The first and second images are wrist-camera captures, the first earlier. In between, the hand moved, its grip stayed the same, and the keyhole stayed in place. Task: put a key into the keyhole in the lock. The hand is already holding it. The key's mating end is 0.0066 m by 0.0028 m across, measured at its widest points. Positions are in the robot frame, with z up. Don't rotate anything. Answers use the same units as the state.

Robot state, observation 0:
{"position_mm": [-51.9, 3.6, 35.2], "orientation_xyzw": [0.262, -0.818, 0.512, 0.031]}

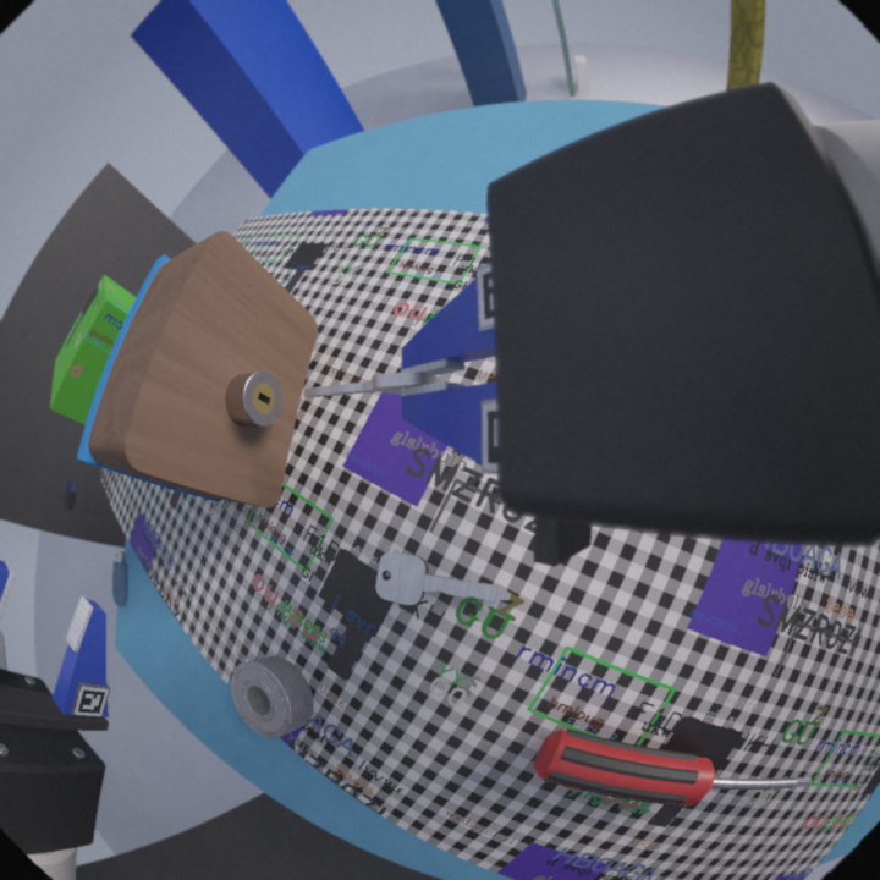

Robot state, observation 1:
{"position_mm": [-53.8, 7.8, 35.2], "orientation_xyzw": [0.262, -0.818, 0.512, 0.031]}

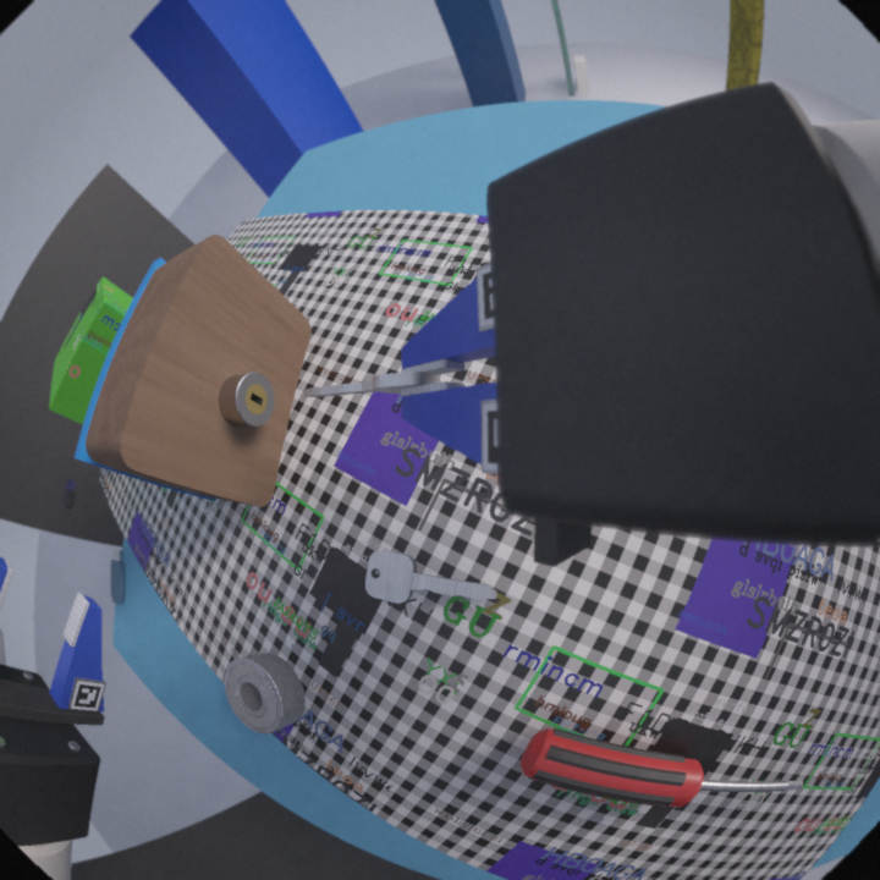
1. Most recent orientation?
[0.262, -0.818, 0.512, 0.031]

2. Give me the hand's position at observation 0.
[-51.9, 3.6, 35.2]
